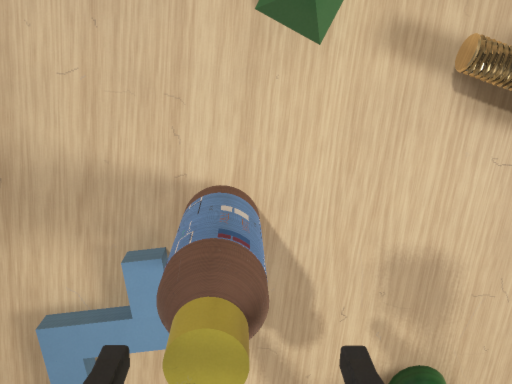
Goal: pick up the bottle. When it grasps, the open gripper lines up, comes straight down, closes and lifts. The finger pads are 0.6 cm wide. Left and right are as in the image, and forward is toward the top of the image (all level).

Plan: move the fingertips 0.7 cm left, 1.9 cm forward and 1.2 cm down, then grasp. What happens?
It slips out as the fingers close.
